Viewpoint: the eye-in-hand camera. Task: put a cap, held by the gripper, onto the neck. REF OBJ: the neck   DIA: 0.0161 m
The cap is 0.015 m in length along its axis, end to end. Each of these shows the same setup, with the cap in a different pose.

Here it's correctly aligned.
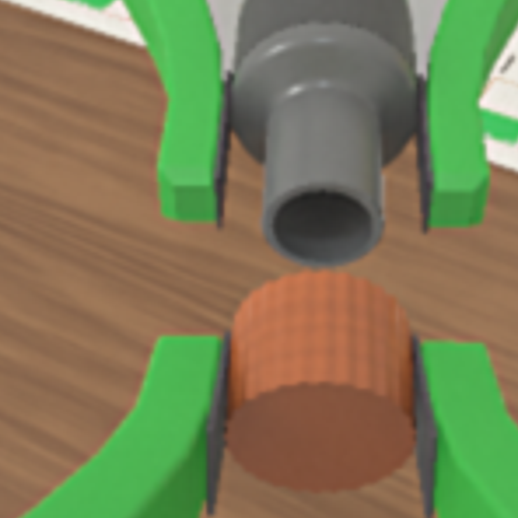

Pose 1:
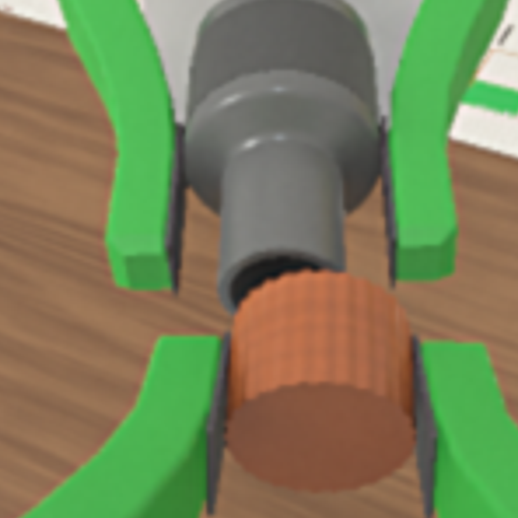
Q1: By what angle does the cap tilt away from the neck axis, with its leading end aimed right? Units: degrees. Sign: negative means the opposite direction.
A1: 2
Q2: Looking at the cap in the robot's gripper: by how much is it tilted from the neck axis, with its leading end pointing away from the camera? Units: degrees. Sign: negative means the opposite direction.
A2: 1
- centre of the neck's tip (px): (282, 292)
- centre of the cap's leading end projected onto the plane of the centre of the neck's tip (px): (320, 291)

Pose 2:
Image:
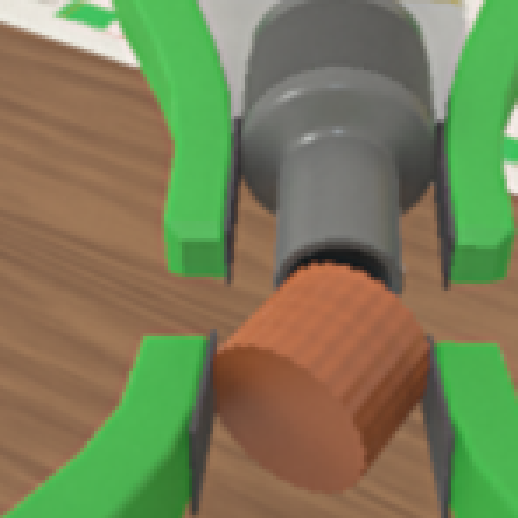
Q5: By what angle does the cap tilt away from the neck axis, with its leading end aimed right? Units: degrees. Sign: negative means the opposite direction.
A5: 32
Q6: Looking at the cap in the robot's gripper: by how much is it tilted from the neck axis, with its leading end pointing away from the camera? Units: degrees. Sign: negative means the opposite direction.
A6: 6
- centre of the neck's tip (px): (338, 284)
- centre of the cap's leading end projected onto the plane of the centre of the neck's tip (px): (354, 290)

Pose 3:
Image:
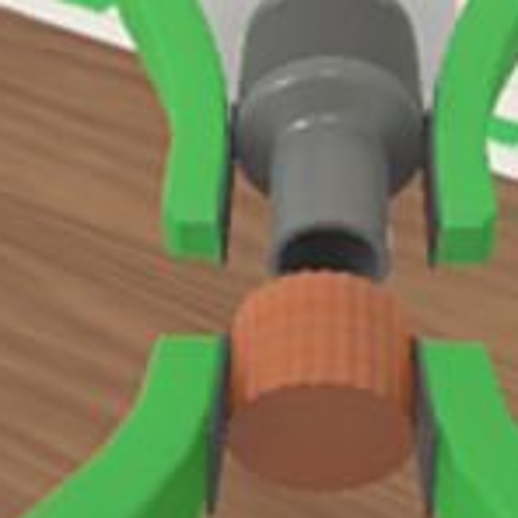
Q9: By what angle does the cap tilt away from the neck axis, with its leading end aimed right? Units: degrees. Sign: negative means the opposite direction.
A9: 0
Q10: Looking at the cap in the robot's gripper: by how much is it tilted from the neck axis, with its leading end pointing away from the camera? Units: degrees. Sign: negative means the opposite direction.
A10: 0
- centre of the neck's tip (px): (328, 264)
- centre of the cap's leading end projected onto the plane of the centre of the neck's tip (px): (322, 251)

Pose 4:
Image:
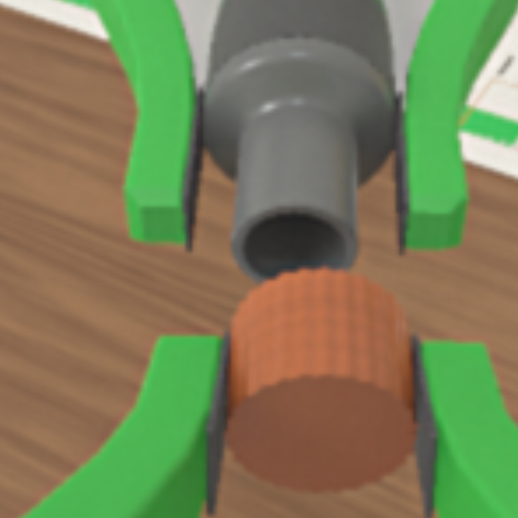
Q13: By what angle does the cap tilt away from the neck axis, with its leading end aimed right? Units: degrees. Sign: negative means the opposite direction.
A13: -1
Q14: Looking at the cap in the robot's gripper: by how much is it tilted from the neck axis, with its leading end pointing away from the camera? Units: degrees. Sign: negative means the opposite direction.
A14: 3
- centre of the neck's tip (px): (294, 250)
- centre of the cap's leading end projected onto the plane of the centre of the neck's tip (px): (320, 258)
